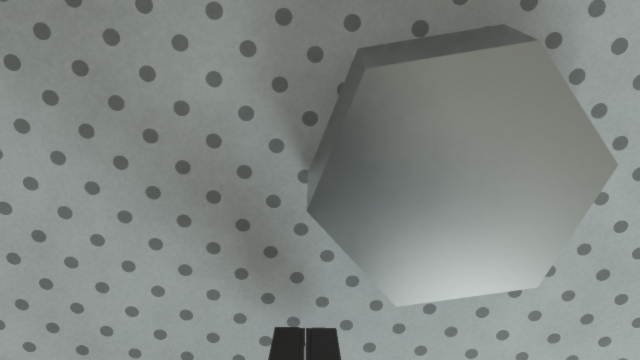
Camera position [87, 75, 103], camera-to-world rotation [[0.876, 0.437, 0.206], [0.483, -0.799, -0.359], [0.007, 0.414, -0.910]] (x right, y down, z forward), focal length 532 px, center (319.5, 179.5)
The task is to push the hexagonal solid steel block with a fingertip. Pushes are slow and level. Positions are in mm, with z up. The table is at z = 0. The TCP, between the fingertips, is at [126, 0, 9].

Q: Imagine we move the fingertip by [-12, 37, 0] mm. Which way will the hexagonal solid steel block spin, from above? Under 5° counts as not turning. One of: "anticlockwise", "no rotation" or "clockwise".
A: clockwise

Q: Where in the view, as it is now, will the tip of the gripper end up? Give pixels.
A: [339, 200]

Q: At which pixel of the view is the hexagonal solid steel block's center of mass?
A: [448, 169]

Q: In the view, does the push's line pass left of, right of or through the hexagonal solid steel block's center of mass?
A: Left of it

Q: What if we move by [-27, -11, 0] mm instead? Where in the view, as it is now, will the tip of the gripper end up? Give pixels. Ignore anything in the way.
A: [175, 340]
